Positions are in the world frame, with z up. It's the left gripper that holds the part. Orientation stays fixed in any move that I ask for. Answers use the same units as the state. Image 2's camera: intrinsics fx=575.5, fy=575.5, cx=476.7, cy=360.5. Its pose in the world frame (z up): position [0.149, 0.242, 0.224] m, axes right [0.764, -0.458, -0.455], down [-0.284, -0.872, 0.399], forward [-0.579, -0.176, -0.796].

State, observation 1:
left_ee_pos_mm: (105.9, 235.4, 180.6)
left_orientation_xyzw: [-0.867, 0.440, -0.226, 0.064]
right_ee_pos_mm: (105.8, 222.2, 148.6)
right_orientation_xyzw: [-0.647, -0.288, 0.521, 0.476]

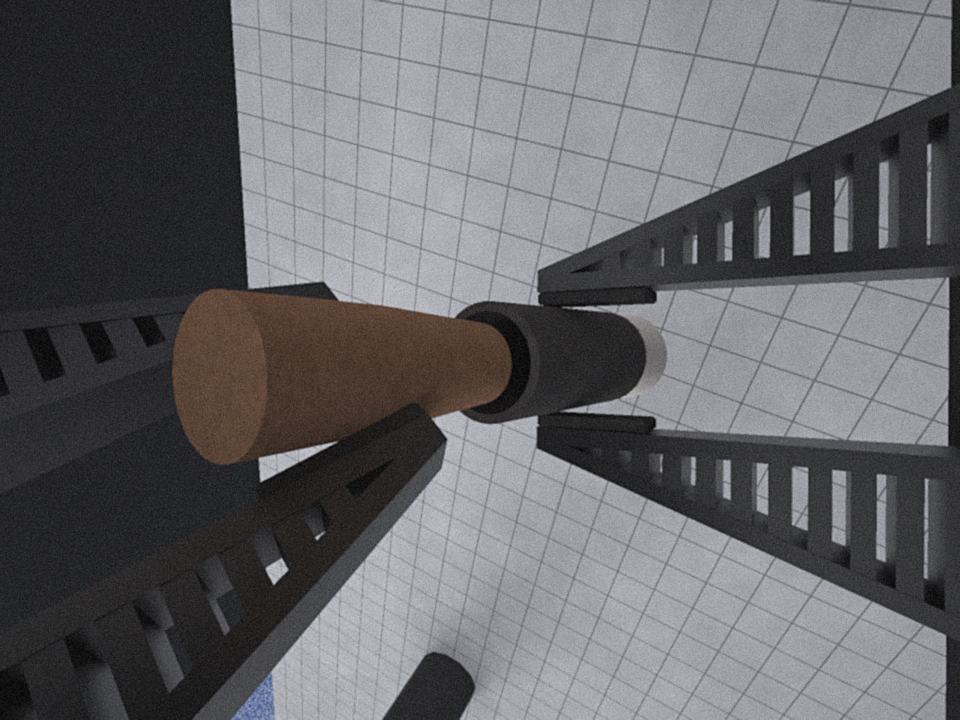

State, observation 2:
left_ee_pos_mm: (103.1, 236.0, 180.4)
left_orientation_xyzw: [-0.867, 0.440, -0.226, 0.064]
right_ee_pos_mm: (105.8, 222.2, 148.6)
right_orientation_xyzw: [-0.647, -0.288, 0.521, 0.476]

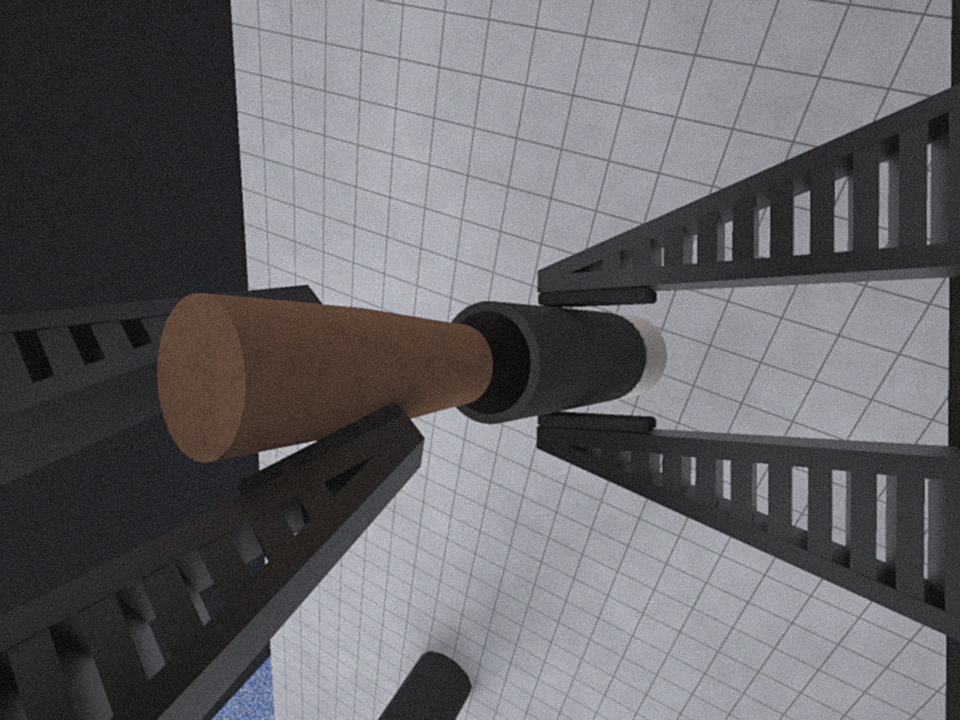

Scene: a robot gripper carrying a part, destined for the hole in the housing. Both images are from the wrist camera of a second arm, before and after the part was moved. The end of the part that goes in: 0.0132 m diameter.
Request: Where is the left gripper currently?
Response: (103.1, 236.0, 180.4)
